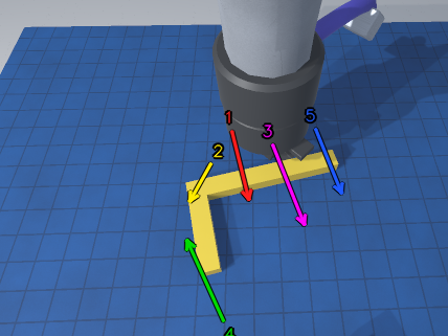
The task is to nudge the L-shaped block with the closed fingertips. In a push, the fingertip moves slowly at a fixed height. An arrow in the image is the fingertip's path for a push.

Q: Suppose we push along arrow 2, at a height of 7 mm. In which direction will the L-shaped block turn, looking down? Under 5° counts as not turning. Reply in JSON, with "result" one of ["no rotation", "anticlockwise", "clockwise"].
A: {"result": "anticlockwise"}

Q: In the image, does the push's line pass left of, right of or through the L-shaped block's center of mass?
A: Left of it

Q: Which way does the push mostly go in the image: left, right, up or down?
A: down

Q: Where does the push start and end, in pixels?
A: From [210, 163] to [190, 200]
